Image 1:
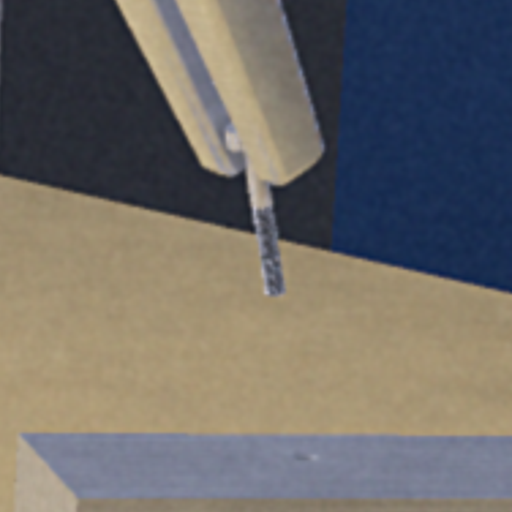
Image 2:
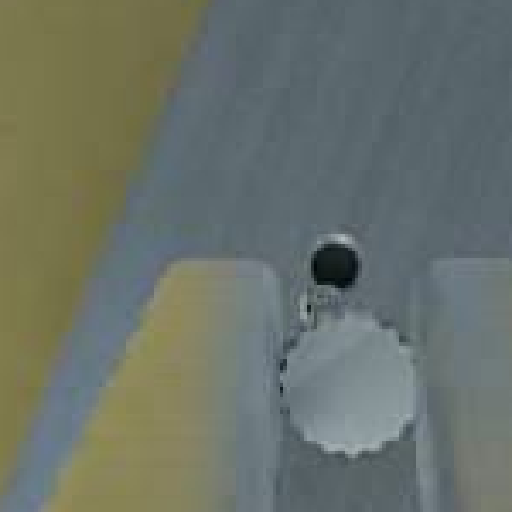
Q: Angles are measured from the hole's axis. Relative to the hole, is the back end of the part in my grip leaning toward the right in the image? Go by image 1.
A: No
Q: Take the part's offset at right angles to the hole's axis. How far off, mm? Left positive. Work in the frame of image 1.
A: 6 mm
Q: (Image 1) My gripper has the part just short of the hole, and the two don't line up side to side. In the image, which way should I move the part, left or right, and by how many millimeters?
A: Right, 6 mm
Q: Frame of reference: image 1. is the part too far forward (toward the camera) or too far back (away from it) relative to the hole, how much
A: too far forward, 4 mm
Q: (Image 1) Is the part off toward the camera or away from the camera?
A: toward the camera
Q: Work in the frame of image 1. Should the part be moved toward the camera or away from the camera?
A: away from the camera
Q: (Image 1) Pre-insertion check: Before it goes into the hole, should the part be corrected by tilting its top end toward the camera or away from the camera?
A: Its top end should be tilted 13.6° away from the camera.
